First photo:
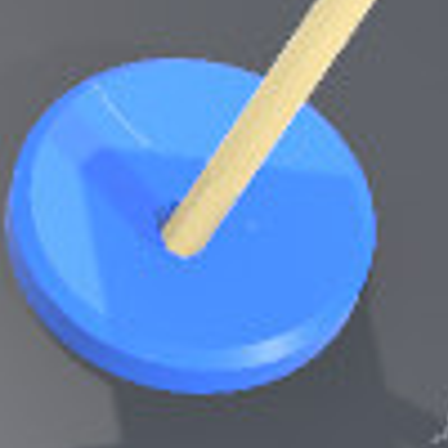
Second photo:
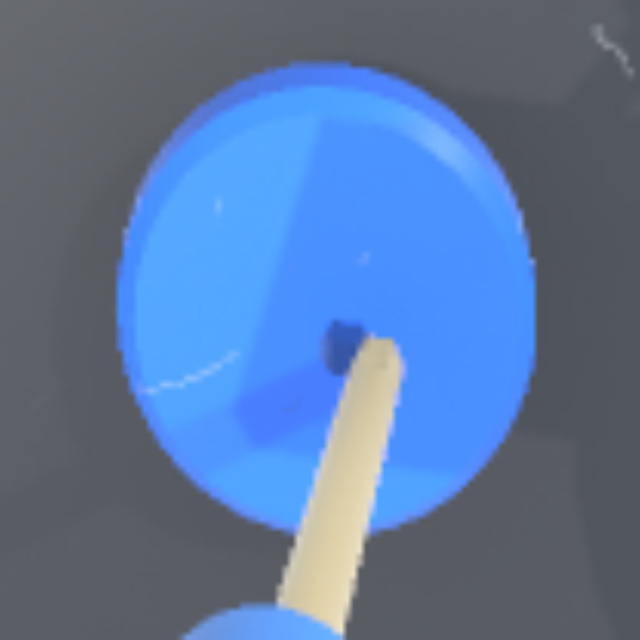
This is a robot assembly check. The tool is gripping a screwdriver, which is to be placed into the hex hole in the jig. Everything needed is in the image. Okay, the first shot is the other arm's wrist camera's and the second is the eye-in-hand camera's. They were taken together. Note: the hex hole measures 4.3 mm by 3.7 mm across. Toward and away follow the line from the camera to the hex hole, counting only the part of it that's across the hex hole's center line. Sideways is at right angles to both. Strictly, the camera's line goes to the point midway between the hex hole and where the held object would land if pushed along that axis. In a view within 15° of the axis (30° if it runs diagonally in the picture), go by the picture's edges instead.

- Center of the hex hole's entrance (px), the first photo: [177, 220]
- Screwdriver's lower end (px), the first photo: [180, 243]
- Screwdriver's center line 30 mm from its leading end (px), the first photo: [328, 25]
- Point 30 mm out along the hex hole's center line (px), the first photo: [244, 33]
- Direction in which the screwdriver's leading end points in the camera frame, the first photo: [-0.25, 0.57, 0.78]
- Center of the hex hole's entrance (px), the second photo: [345, 348]
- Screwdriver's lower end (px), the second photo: [378, 362]
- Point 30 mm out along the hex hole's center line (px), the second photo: [344, 611]
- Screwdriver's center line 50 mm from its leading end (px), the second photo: [316, 591]
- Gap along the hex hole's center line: 0.06 cm
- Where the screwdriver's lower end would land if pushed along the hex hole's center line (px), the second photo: [378, 358]
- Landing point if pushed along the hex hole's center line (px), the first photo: [178, 246]
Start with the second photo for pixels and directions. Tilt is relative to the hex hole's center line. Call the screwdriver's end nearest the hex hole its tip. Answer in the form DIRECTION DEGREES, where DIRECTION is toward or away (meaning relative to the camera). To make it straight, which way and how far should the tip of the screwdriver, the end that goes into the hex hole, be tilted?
toward 15
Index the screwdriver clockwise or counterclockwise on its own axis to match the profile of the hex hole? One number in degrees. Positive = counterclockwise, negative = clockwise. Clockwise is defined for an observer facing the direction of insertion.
0
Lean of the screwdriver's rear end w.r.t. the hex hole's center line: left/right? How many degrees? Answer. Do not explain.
Left, 4°
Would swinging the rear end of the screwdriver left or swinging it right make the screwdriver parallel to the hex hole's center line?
Right
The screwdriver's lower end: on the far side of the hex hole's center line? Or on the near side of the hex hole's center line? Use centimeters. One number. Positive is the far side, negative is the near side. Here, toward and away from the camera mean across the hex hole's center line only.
+0.06
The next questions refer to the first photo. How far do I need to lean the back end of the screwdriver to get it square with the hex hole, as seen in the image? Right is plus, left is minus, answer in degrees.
-10°
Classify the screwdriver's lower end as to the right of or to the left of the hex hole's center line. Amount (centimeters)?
Right, 0.08 cm
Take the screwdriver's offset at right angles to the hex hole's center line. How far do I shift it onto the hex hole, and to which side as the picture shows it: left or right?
0.8 mm to the left
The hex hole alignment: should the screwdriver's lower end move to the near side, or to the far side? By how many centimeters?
Far side, 0.24 cm
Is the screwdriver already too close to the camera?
Yes
